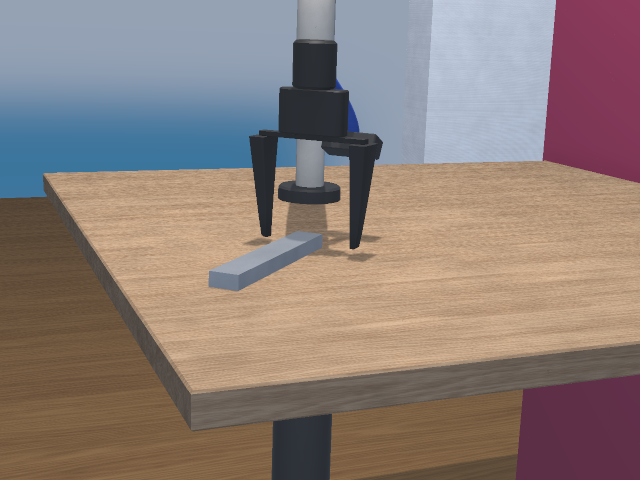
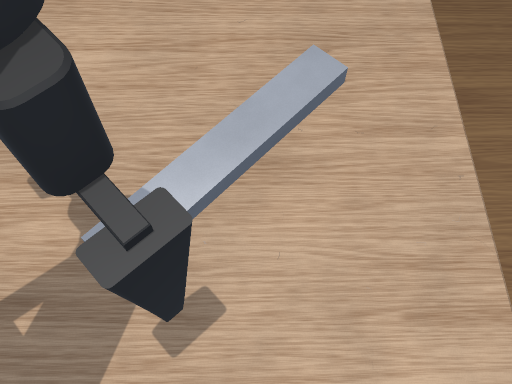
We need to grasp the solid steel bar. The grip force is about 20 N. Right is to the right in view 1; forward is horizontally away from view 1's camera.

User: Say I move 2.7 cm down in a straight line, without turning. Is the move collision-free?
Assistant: No.
